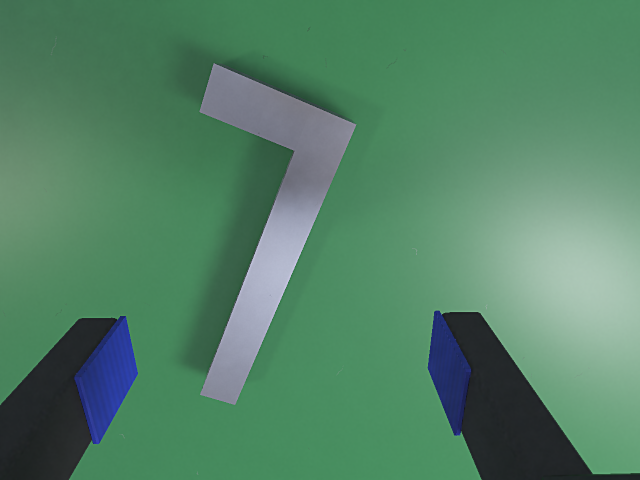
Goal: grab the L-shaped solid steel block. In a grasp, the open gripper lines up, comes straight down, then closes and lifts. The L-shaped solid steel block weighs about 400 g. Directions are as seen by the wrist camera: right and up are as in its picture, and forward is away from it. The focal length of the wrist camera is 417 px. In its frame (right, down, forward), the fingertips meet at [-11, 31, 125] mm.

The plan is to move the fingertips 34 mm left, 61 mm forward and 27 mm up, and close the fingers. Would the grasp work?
Yes

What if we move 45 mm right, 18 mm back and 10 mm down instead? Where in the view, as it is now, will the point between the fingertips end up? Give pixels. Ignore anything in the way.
[454, 399]

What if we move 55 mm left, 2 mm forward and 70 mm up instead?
[103, 109]

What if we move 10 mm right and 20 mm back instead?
[315, 361]
